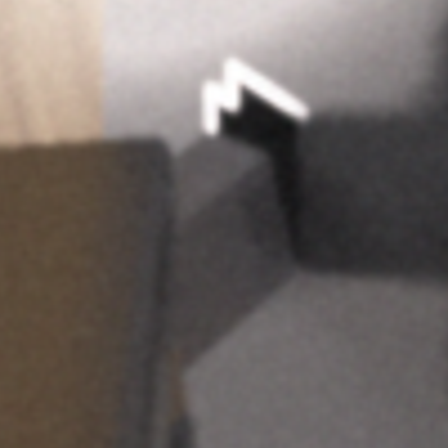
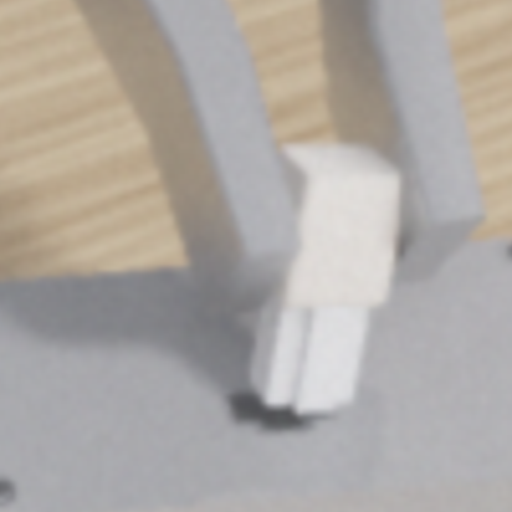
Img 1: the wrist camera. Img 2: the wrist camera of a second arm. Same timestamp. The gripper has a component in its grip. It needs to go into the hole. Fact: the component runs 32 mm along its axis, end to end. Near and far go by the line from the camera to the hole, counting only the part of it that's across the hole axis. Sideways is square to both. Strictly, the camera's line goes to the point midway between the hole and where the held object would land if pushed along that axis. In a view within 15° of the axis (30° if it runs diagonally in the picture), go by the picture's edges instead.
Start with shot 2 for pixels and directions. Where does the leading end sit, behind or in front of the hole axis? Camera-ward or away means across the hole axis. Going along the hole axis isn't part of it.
Behind
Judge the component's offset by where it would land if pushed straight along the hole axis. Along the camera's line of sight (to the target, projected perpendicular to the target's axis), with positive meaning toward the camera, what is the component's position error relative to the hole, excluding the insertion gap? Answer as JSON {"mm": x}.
{"mm": -1.1}
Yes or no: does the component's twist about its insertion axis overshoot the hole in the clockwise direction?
No
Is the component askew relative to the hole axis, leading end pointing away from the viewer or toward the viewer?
Toward
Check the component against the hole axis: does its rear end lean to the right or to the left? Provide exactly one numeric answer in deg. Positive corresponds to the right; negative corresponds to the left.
7
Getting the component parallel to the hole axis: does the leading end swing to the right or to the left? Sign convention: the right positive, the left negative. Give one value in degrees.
7
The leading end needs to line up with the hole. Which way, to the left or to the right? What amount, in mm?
Left, 2.9 mm
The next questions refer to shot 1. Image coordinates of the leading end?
(254, 200)
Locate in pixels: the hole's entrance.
(263, 159)
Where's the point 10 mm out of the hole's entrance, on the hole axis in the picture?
(167, 208)
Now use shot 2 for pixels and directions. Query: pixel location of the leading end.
(299, 392)
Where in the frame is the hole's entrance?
(277, 404)
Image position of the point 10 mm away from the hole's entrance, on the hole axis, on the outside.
(278, 339)
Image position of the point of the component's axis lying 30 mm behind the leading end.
(338, 177)
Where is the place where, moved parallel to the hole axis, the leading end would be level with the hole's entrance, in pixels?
(299, 400)
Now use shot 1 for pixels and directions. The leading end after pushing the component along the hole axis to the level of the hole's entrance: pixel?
(266, 194)
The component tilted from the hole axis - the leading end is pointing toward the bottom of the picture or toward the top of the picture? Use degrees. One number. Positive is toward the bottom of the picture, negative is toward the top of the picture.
-10
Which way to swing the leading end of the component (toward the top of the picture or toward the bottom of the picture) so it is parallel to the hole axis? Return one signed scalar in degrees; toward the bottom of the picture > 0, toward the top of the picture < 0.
10
